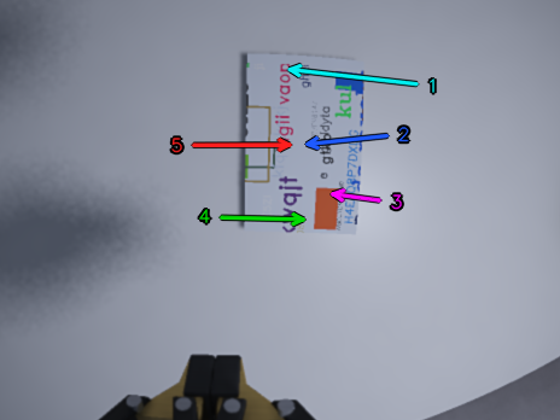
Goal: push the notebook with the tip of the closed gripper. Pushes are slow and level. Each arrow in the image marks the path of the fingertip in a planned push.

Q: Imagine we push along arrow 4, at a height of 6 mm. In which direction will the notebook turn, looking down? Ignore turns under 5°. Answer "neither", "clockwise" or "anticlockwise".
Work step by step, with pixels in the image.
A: The push goes from (221, 217) to (302, 219).
In the image, it goes mostly right.
The center of mass is at (304, 143).
The push's line passes below the center of mass.
Pushing right, below the center of mass, turns it counterclockwise.
Answer: anticlockwise
